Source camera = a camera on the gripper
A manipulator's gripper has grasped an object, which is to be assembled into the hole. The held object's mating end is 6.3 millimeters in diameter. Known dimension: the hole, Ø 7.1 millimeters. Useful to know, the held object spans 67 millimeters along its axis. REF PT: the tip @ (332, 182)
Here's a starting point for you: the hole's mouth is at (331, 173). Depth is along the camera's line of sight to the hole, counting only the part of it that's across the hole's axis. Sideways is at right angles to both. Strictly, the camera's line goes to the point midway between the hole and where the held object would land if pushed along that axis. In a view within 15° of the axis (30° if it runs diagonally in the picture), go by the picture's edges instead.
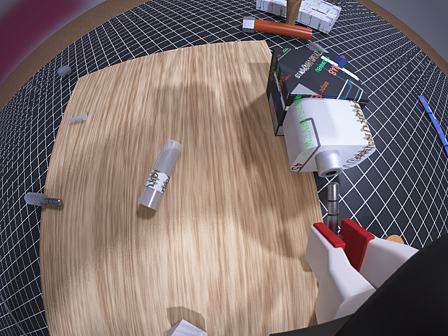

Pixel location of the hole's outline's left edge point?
(325, 174)

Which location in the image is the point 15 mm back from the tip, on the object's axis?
(333, 210)

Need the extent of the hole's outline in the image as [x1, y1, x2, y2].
[325, 170, 336, 175]

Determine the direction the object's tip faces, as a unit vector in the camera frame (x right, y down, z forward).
[-0.05, -1.00, 0.03]

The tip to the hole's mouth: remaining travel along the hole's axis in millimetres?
7.5 mm

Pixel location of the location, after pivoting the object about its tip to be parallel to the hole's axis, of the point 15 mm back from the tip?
(337, 210)

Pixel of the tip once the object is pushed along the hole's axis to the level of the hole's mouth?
(330, 169)

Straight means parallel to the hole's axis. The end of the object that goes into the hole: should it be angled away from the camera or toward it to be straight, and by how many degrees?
Away from the camera, 17°

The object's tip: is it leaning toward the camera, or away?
toward

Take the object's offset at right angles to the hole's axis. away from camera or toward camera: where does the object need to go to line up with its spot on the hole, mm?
away from camera, 7.3 mm

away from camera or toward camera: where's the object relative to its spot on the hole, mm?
toward camera, 7.3 mm

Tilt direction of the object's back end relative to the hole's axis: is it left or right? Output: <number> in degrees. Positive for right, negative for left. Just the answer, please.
-9

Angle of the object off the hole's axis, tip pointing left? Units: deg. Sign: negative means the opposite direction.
-9
